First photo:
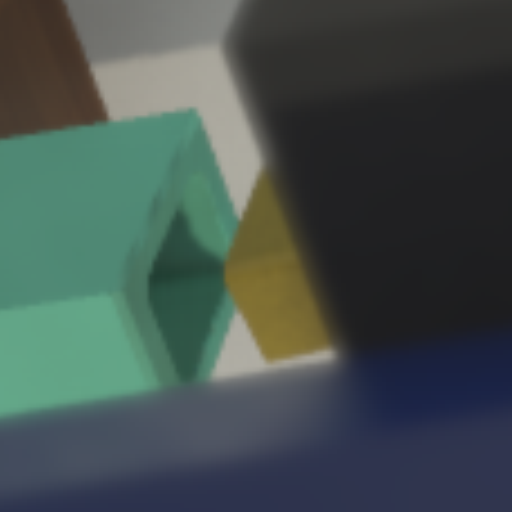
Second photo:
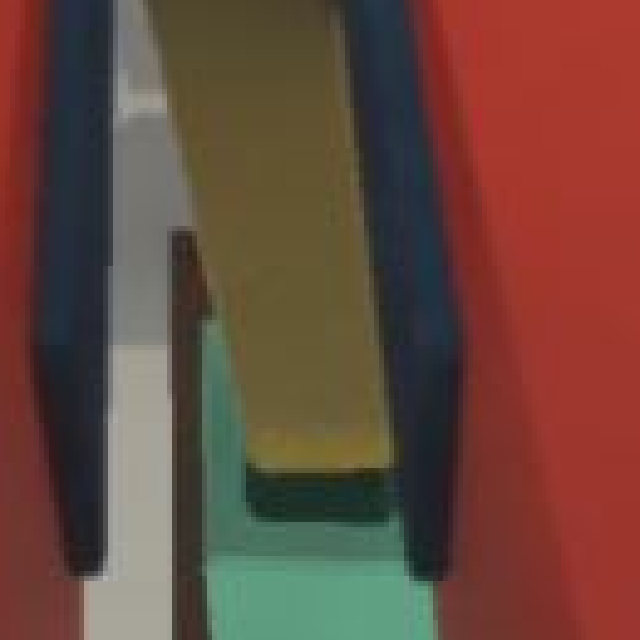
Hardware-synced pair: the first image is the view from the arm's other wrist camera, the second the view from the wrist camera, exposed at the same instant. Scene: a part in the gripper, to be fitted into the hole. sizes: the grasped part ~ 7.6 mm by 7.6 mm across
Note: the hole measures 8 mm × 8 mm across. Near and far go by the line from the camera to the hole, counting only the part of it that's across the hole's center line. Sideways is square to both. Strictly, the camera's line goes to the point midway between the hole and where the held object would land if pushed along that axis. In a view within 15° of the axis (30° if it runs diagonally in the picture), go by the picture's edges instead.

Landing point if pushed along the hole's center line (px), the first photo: (193, 272)
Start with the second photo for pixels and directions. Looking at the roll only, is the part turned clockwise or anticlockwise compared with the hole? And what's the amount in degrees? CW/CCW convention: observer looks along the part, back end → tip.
1° anticlockwise
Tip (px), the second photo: (316, 388)
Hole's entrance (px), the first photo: (193, 275)
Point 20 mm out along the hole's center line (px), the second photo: (316, 222)
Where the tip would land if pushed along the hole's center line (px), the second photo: (316, 432)
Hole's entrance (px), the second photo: (317, 435)
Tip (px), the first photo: (267, 260)
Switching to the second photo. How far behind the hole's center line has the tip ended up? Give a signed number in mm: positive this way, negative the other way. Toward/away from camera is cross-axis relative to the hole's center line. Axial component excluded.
0
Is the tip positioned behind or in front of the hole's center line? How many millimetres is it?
0 mm
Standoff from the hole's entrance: 5 mm
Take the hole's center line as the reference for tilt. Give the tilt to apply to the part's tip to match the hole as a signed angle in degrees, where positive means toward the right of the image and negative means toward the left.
-5°
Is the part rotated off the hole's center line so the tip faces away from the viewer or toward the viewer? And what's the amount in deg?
1° away
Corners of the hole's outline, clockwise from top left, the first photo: (198, 163), (236, 265), (187, 394), (144, 286)
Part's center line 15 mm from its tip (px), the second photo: (287, 226)
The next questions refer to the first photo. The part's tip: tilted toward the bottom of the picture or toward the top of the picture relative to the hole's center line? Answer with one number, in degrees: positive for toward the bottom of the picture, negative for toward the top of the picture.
3
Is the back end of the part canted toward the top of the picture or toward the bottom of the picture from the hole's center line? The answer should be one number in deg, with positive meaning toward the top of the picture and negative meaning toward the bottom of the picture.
3
